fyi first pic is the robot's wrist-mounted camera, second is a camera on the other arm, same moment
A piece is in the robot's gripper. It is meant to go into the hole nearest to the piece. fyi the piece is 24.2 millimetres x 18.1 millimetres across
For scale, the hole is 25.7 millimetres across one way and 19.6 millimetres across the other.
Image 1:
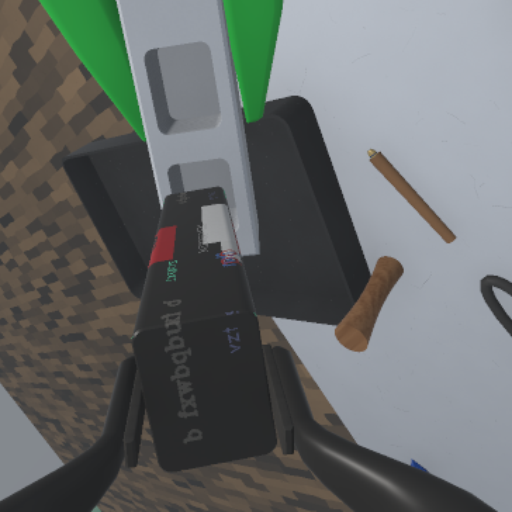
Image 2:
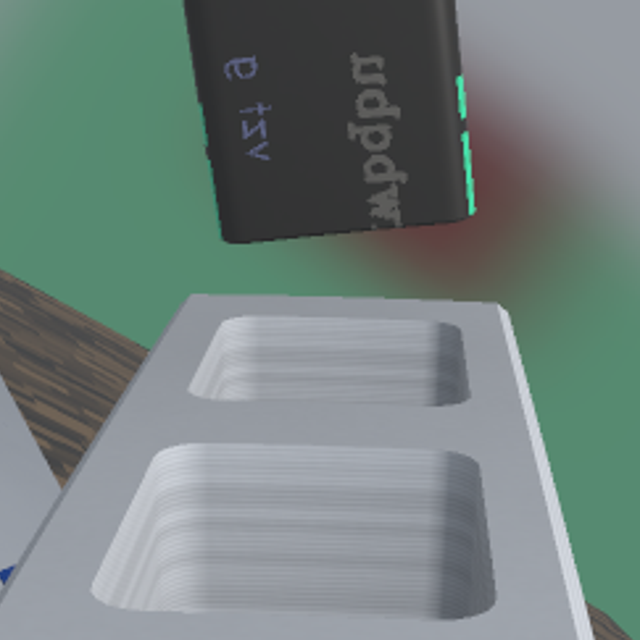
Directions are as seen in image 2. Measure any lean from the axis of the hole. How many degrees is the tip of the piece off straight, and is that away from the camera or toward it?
6°, away from the camera
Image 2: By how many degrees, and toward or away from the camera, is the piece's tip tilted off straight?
6 degrees, away from the camera.
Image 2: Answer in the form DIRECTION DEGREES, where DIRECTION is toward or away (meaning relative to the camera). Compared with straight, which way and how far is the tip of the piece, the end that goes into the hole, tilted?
away 6
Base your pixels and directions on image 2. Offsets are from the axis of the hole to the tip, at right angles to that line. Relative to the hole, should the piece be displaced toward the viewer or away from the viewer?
Toward the viewer
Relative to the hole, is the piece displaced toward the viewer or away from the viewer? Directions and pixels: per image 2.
Away from the viewer
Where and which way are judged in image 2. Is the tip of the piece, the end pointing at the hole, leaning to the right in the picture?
Yes
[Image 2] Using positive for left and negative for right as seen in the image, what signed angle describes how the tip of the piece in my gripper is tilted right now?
-8°
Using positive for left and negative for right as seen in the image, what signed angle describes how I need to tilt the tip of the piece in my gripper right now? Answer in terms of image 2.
8°
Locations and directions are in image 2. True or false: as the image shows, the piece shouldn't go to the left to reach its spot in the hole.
False
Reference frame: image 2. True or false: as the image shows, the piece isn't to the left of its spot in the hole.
True
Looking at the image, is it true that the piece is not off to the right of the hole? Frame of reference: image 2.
No
